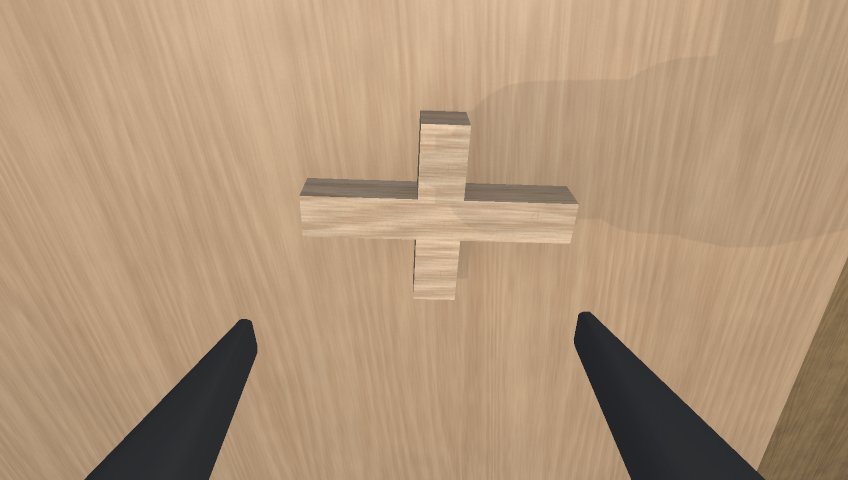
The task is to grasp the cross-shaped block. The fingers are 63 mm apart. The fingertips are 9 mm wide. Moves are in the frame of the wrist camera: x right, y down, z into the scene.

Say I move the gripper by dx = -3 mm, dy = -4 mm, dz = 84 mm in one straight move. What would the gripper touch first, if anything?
Nothing

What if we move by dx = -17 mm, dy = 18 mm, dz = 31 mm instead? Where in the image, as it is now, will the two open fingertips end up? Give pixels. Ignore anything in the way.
[229, 381] and [474, 375]

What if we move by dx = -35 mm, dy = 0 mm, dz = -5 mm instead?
[52, 340] and [394, 332]

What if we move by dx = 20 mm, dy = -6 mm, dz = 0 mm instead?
[357, 304] and [677, 297]

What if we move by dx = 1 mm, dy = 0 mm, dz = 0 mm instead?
[258, 334] and [579, 327]
